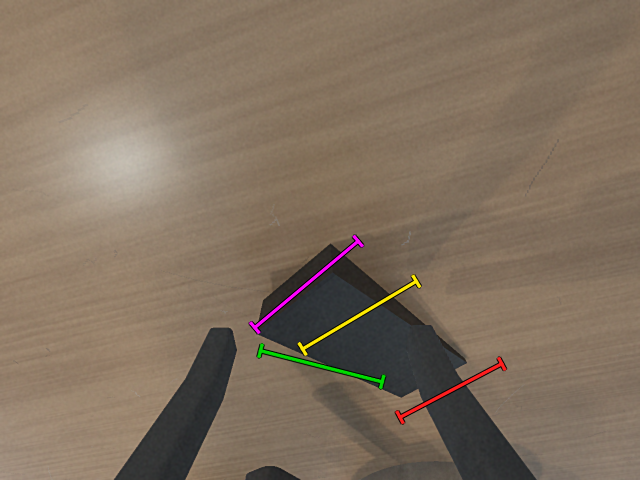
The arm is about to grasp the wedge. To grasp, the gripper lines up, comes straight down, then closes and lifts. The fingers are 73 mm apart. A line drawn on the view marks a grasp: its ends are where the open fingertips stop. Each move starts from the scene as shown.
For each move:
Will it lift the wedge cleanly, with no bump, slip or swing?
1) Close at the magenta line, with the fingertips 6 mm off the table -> Yes.
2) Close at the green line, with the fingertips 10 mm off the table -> No.
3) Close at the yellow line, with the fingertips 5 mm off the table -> Yes.
